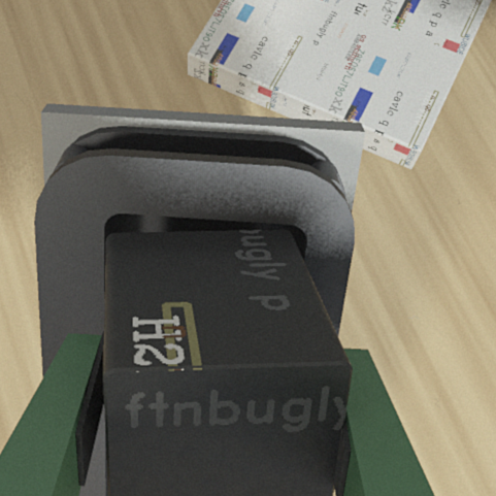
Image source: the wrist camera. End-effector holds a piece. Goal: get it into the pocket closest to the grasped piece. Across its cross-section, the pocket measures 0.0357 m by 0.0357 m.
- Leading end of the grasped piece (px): [197, 309]
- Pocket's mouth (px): [200, 306]
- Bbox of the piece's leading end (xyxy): [105, 228, 292, 384]
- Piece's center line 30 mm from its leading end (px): [216, 418]
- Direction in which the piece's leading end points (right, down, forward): [-0.07, -0.48, 0.87]
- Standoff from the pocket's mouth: 2.4 mm
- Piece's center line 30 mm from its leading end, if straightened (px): [187, 418]
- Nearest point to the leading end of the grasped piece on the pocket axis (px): [199, 313]
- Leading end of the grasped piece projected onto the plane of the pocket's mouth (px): [198, 302]

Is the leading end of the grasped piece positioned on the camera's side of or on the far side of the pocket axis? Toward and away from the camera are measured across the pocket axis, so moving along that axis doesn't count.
Camera's side

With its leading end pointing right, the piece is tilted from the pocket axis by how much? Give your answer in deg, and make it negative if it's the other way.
-8

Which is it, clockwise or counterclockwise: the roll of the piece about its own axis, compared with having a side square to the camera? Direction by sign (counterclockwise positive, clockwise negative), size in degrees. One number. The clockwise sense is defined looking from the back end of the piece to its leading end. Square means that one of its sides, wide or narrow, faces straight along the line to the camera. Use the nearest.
-10

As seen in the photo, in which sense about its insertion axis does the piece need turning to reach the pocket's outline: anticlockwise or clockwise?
clockwise

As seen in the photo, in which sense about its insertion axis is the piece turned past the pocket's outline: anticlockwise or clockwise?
anticlockwise

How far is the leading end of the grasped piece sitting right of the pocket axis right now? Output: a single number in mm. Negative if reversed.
-0.5
